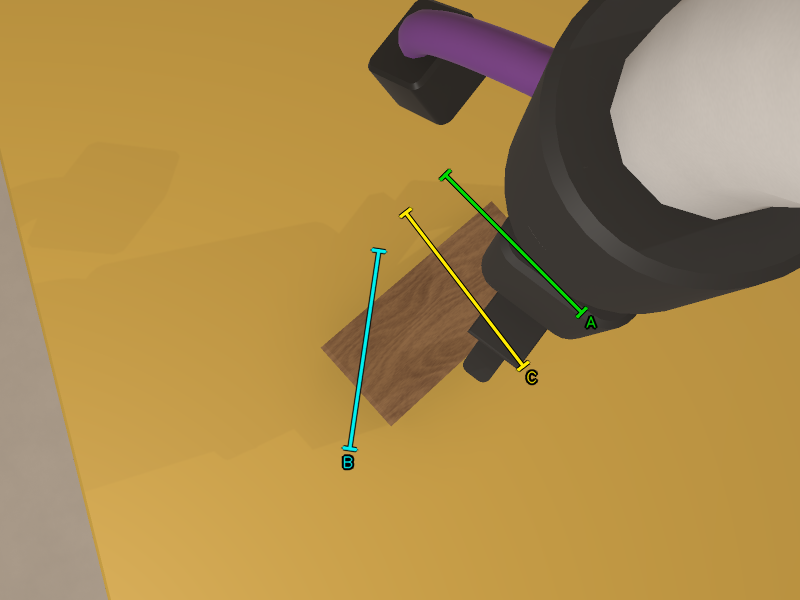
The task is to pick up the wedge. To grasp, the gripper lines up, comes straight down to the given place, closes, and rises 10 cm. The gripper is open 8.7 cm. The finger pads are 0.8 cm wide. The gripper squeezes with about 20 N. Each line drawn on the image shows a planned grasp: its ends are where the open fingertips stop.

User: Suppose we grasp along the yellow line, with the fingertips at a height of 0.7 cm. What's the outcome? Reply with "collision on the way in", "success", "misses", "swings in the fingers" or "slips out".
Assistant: success
